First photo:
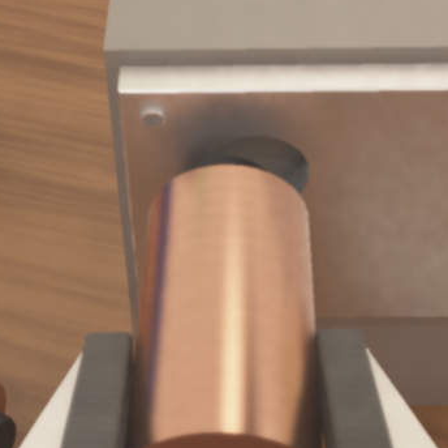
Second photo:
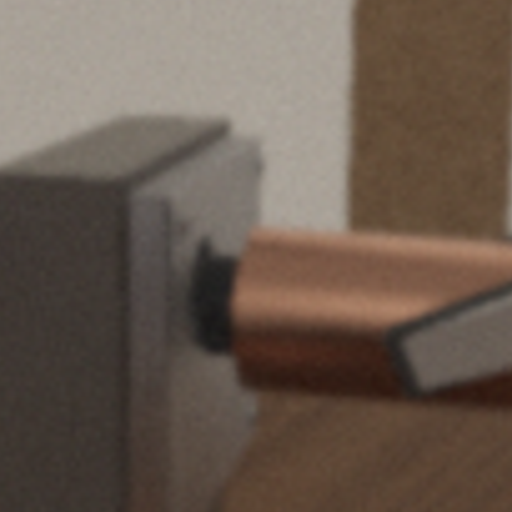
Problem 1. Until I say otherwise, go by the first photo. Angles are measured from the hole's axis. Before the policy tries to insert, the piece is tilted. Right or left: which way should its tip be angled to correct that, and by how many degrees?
Left, 2 degrees
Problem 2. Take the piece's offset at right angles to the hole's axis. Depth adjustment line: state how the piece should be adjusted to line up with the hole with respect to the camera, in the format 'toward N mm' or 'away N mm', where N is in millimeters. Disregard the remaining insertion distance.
toward 0.8 mm
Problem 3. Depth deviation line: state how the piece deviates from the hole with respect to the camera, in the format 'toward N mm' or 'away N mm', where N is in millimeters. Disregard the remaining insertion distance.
away 0.8 mm
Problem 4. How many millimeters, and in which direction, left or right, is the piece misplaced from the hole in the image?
4.7 mm, left
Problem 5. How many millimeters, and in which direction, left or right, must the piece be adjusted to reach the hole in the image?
4.7 mm, right
